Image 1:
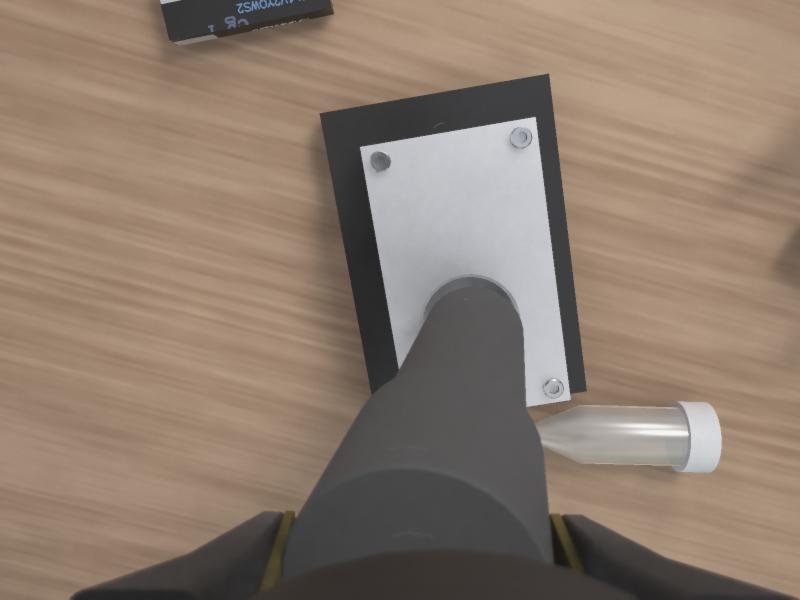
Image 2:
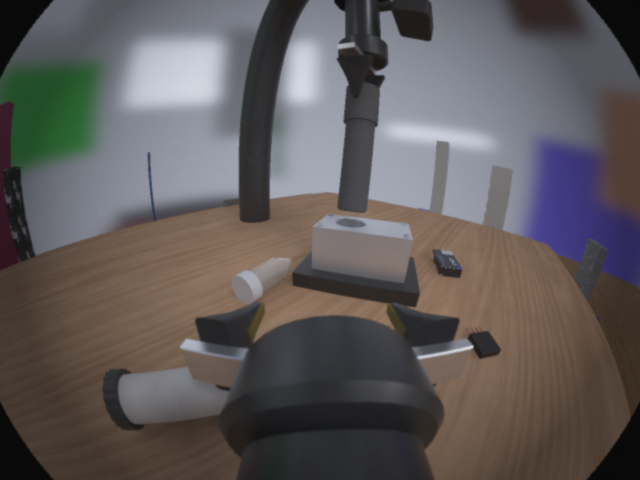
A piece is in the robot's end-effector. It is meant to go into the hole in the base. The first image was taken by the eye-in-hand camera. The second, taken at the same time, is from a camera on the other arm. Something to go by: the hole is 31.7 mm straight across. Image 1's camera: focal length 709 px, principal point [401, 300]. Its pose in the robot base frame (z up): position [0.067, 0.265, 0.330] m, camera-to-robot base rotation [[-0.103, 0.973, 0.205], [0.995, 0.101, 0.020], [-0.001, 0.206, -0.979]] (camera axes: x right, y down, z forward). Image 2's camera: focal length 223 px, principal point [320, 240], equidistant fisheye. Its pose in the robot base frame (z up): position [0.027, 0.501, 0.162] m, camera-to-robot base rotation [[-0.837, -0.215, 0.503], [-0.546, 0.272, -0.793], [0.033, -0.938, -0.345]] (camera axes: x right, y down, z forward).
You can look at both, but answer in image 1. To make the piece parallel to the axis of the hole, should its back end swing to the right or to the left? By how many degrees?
right, 9.0 degrees
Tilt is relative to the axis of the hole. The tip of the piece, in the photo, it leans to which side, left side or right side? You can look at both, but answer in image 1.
right
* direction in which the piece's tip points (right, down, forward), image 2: [-0.10, 0.97, 0.21]
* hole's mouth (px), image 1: [470, 324]
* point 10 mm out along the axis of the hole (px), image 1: [472, 331]
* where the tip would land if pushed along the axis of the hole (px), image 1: [470, 324]
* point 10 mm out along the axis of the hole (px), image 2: [351, 213]
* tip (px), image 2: [351, 211]
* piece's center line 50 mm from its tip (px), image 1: [462, 384]
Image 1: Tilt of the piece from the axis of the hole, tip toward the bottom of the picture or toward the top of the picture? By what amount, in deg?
up, 0.2 degrees
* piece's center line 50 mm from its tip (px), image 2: [356, 163]
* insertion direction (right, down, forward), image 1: [0.00, -0.21, 0.98]
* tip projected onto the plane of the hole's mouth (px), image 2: [350, 222]
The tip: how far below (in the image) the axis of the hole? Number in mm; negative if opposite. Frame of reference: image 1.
0.0
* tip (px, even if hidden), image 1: [473, 333]
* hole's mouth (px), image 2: [350, 222]
